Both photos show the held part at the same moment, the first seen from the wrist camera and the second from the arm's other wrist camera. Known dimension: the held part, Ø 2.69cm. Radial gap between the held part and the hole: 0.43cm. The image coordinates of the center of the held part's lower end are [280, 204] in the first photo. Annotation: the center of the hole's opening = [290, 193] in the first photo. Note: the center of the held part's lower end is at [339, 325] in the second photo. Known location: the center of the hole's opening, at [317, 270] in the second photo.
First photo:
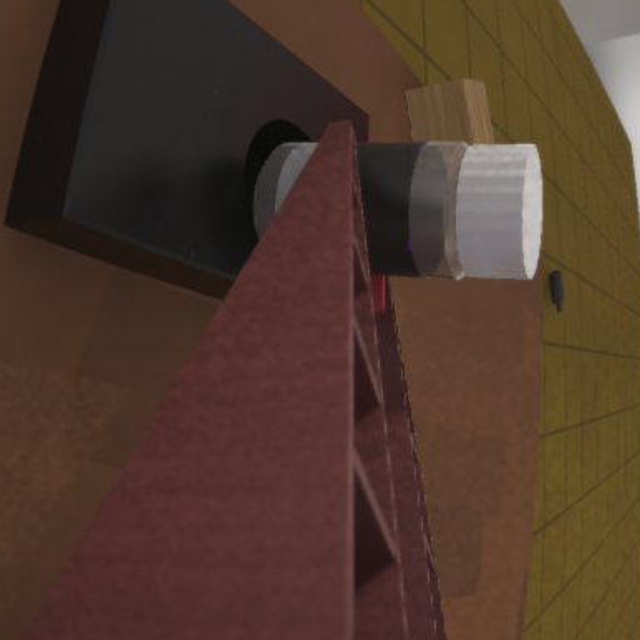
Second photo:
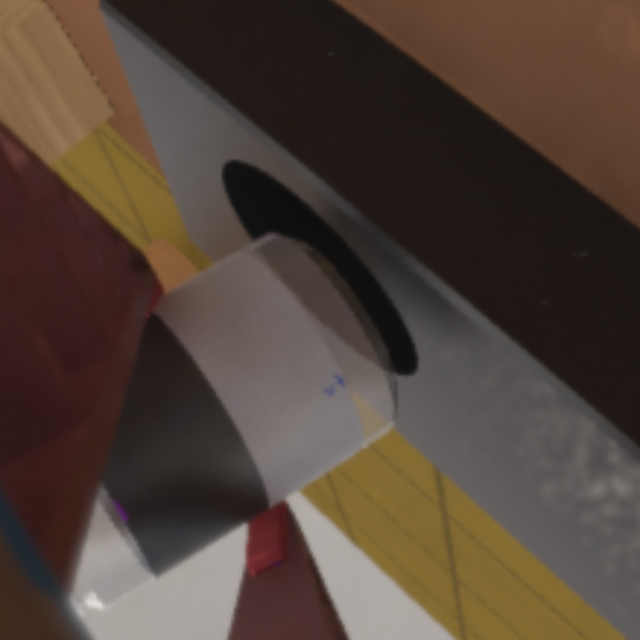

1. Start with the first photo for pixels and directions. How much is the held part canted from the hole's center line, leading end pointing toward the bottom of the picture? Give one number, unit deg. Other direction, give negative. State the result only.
-9.1

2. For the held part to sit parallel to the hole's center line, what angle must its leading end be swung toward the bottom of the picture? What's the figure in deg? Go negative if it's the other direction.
9.1

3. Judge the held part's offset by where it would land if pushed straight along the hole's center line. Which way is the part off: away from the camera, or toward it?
toward

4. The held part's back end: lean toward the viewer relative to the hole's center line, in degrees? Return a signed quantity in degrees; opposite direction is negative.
-5.4

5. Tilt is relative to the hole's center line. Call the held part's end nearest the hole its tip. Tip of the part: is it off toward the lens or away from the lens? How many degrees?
Toward the lens, 5.4°

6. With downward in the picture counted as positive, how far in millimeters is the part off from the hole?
+2 mm
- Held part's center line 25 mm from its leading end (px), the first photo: [389, 208]
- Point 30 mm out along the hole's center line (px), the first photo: [405, 176]
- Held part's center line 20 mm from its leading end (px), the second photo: [194, 414]
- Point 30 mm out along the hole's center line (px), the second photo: [137, 429]
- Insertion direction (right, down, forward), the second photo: [0.73, -0.63, 0.26]
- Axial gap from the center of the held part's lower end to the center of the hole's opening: 5 mm
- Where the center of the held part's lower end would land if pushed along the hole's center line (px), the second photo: [370, 297]
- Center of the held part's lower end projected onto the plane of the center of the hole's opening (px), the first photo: [262, 207]
